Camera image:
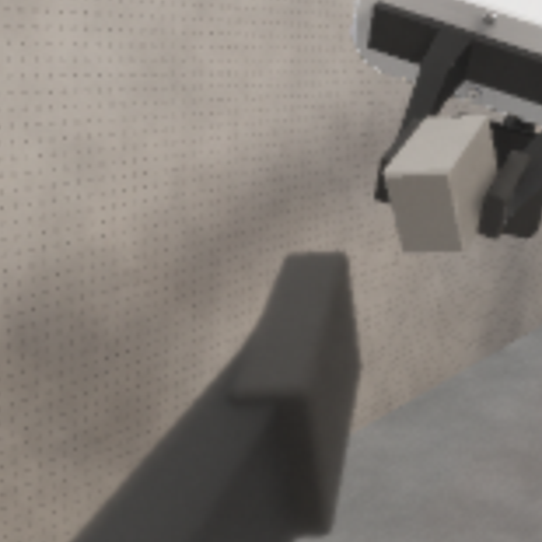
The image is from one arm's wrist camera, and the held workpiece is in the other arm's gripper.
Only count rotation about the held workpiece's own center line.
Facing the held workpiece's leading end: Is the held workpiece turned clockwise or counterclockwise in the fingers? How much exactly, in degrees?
Counterclockwise, 21.6°
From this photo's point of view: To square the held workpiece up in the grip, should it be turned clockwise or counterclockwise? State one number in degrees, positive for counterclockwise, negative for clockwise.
-21.6
